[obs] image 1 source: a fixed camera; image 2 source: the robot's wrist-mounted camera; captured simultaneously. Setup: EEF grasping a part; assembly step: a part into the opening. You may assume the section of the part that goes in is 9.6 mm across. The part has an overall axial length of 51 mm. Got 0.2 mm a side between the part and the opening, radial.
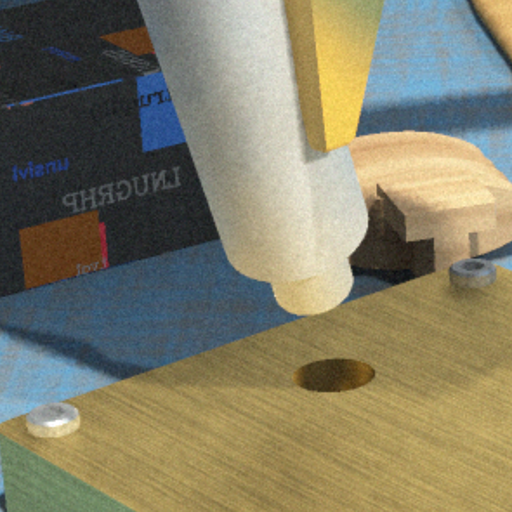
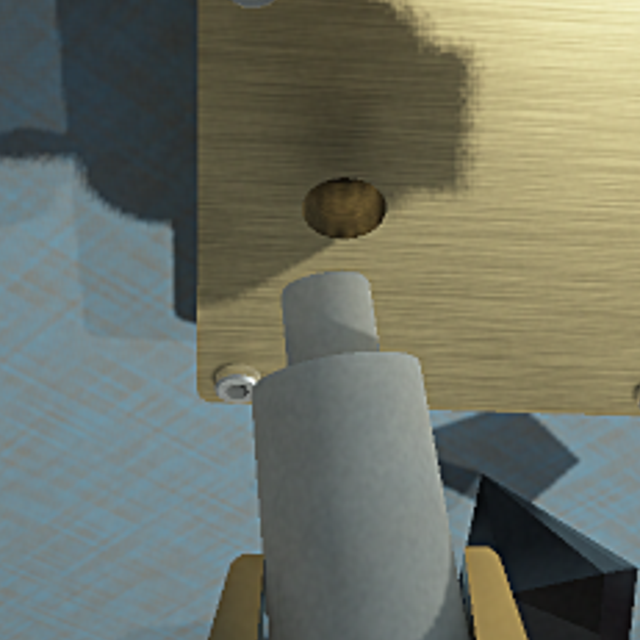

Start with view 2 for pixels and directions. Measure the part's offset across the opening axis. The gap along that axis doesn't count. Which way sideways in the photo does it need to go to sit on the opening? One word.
right
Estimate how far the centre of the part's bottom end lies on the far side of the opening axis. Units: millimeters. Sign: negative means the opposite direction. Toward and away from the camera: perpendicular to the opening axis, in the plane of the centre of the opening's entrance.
0.3
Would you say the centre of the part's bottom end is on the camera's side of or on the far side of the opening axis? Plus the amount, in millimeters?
Far side, 0.3 mm
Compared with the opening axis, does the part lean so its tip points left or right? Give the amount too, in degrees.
Left, 8°
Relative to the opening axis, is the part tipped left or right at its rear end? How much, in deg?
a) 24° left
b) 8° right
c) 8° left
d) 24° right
b
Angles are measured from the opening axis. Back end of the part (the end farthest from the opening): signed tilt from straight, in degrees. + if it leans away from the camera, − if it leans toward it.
21°
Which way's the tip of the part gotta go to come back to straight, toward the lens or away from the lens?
Away
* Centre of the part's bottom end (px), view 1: x=314, y=288
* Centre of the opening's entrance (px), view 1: x=333, y=375
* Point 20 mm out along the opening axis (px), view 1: x=323, y=220
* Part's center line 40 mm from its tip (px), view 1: x=229, y=25
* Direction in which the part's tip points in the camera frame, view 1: [0.19, 0.70, 0.69]
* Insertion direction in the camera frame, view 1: [0.04, 0.91, 0.40]
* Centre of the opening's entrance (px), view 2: x=344, y=209
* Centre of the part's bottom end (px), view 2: x=324, y=286
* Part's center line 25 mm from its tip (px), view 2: x=359, y=562
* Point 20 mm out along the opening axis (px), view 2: x=345, y=360
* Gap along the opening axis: 10.8 mm
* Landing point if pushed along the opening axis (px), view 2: x=326, y=211
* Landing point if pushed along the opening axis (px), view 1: x=320, y=371
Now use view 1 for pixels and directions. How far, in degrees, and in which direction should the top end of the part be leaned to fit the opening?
11° to the right
